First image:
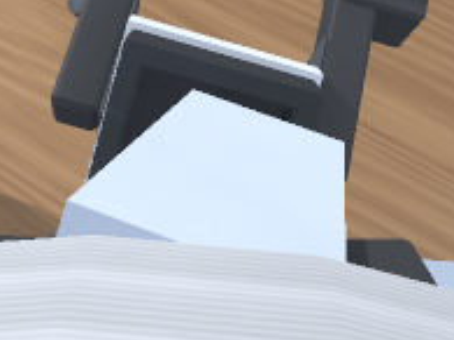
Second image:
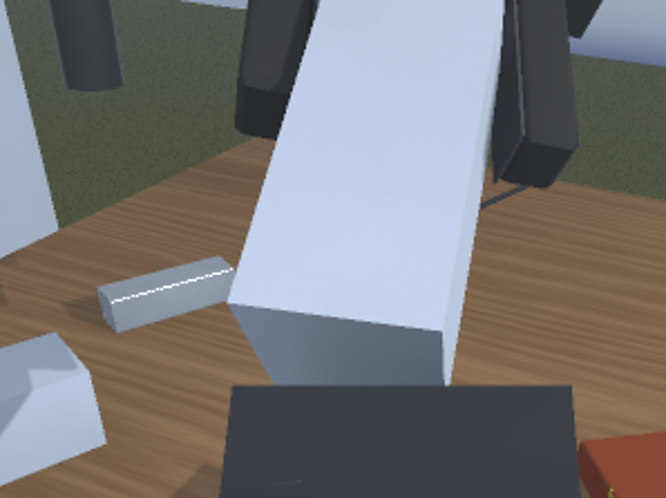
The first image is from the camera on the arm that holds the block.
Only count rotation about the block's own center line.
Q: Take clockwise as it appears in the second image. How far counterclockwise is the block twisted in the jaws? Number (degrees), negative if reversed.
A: +17.6
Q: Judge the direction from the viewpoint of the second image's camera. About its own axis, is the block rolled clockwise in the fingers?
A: no
